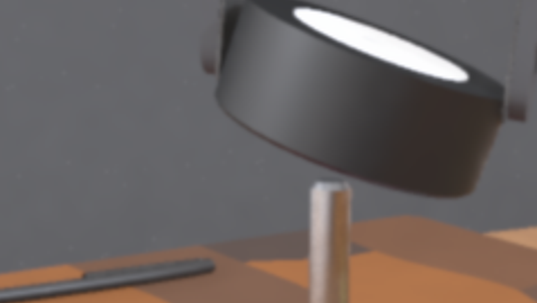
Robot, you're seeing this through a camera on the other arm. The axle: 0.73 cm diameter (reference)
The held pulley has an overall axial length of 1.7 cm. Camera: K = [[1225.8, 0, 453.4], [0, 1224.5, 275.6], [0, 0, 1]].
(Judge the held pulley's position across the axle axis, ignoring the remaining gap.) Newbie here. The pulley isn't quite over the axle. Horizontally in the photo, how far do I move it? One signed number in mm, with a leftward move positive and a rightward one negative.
+2.5 mm
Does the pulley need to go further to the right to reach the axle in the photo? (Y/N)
N
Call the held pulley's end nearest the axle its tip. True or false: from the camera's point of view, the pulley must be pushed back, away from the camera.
True
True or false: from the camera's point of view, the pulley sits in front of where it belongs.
True
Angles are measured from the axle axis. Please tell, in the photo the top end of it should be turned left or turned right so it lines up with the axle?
left
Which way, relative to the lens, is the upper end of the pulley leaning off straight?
Toward the lens
